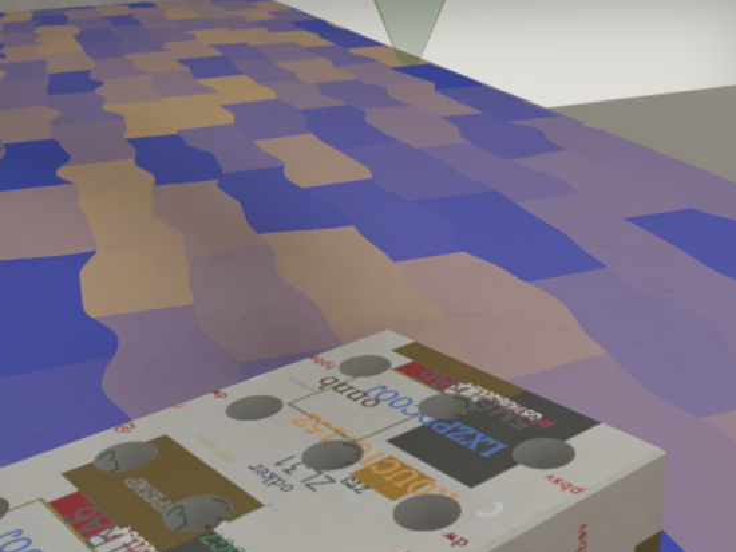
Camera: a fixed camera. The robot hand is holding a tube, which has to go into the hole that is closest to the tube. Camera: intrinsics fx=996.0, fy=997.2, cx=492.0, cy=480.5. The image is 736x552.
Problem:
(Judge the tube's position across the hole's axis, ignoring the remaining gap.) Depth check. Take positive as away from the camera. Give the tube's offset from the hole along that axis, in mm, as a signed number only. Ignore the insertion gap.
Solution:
+5.8
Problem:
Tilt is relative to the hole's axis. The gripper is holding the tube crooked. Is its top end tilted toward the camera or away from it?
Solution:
toward
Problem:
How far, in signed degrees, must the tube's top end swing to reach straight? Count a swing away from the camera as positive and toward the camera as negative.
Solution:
+10.2°
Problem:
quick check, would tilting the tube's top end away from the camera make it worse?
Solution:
no
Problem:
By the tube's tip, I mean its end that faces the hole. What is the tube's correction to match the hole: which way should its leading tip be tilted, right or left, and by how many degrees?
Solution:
Right, 4.0 degrees
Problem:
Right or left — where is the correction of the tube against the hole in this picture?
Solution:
Left
